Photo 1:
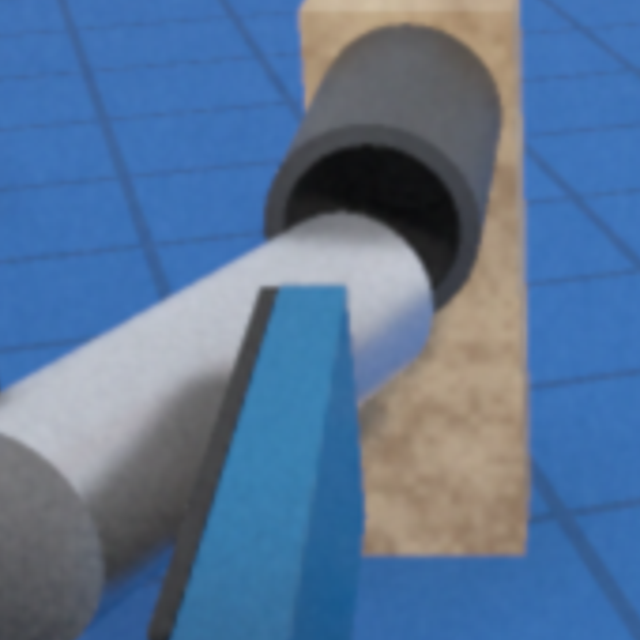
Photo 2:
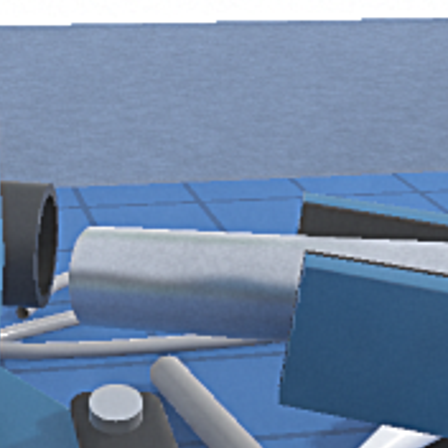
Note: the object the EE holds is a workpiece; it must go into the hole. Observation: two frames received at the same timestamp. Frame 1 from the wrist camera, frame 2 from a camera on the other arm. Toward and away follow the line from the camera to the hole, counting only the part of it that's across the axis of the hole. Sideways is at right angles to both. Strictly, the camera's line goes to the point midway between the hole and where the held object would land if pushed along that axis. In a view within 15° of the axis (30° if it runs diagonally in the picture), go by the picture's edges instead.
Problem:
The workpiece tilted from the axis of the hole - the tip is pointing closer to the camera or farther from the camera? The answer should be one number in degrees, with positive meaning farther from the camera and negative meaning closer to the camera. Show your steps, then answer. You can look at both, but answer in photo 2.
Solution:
If it were straight, the workpiece would be seen about 82° from end-on
It's seen about 65° from end-on
Its back end leans 82 - 65 = 17° closer to the camera, so its tip points farther from the camera
So: 17
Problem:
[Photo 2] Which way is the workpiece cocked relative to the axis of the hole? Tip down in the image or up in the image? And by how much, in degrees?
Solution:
0°
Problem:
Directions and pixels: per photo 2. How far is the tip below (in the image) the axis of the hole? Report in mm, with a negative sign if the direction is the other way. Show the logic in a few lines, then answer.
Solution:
Tip at [90, 276], hole at [47, 245]
Gap along the axis ≈ 8.0 mm
Pushed straight in, it lands at [45, 273]
Its miss has a component of 27.3 px down in the image
Scale that way ≈ 5.74 px/mm
Offset = 27.3 / 5.74 = 4.8 mm
So: 4.8
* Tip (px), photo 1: [348, 300]
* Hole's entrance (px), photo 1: [372, 229]
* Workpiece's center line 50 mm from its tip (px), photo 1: [89, 477]
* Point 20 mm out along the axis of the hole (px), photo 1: [347, 304]
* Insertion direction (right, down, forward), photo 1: [0.00, -0.43, 0.90]
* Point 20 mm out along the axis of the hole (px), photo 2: [161, 253]
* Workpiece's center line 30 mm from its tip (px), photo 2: [257, 286]
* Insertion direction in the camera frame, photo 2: [-0.99, -0.06, 0.13]
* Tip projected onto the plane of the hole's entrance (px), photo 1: [358, 270]
